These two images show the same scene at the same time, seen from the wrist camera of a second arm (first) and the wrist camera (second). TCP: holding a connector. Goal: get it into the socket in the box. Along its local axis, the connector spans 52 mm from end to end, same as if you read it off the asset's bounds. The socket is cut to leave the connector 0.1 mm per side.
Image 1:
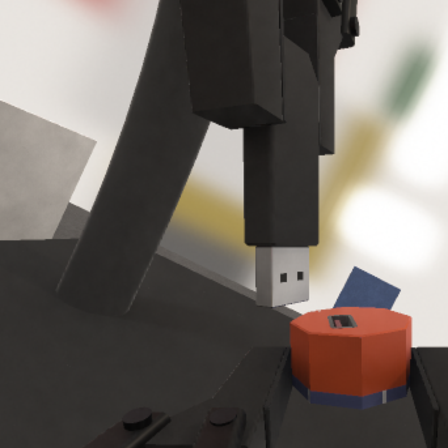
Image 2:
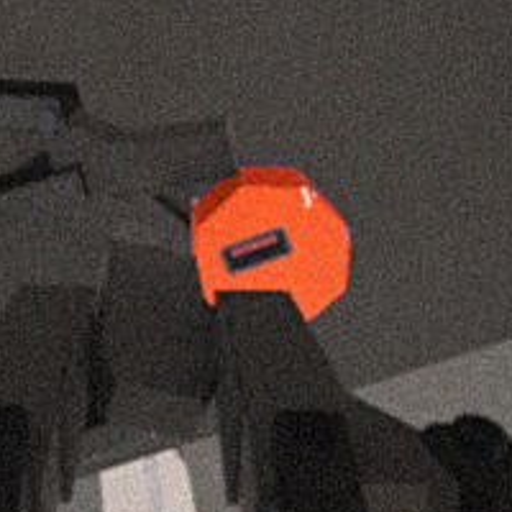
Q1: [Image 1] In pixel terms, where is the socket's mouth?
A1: (341, 321)

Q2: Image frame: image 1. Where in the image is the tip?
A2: (283, 303)

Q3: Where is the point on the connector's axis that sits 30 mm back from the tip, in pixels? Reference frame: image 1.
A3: (283, 157)

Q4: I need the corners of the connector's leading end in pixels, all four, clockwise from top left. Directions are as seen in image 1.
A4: (255, 306), (293, 298), (309, 300), (272, 308)

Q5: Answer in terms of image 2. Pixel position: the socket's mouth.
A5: (256, 251)

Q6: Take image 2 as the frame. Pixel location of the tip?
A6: (147, 238)

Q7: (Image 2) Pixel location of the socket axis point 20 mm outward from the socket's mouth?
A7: (270, 296)

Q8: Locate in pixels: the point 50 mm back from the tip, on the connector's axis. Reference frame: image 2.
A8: (155, 402)

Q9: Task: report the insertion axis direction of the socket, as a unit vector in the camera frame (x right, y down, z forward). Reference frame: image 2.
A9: [-0.01, -0.25, 0.97]

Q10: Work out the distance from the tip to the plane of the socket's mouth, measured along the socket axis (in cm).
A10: 0.88 cm

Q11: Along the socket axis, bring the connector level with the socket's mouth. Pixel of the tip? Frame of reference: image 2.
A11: (148, 221)

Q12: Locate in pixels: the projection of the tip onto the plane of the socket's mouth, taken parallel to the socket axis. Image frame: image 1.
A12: (285, 343)

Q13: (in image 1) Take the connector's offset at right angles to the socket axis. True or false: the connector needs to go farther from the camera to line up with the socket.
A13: True

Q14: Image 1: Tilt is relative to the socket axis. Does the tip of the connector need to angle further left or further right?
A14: Further right

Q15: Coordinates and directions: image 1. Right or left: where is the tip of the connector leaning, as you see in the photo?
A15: left

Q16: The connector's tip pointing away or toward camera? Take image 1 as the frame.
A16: toward

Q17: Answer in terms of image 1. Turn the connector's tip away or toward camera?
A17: away

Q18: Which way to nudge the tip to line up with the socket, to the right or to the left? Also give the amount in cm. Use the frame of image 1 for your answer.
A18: Right, 1.34 cm

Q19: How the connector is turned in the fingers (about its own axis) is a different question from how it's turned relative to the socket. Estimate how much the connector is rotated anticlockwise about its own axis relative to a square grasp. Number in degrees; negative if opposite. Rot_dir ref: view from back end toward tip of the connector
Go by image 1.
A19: -14

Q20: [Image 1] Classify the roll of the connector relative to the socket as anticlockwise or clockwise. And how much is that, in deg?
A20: Clockwise, 38°

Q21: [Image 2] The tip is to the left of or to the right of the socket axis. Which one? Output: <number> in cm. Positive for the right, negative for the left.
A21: -2.03

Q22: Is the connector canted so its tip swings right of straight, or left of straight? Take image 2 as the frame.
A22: Left
